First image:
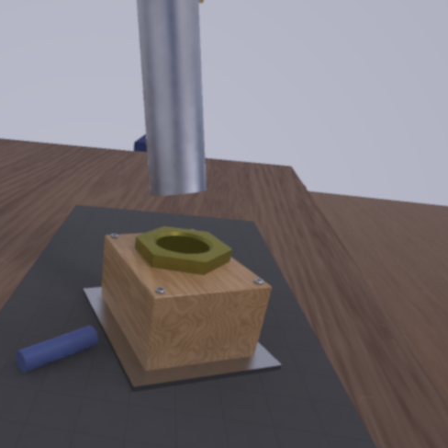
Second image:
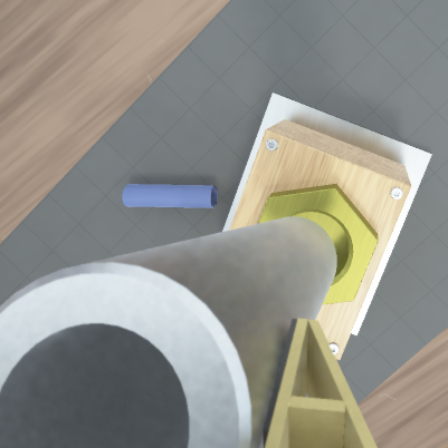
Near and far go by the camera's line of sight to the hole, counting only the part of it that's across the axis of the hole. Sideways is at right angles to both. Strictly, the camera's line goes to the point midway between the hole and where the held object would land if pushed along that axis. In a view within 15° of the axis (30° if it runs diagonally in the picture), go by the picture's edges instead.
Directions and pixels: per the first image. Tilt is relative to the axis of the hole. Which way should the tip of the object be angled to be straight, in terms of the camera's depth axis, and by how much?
Away from the camera, 10°
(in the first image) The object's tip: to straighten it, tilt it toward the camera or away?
Away, by 10°.
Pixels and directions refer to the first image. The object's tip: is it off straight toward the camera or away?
Toward, by 10°.
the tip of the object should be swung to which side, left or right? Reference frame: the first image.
left
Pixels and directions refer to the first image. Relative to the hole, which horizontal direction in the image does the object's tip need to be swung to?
Left
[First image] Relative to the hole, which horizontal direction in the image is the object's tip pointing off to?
Right
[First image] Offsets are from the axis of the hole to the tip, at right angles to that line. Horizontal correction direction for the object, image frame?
right
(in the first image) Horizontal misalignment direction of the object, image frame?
left
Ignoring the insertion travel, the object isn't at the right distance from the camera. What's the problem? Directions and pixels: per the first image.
It's too far from the camera.
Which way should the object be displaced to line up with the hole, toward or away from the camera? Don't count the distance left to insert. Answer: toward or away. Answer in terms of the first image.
toward
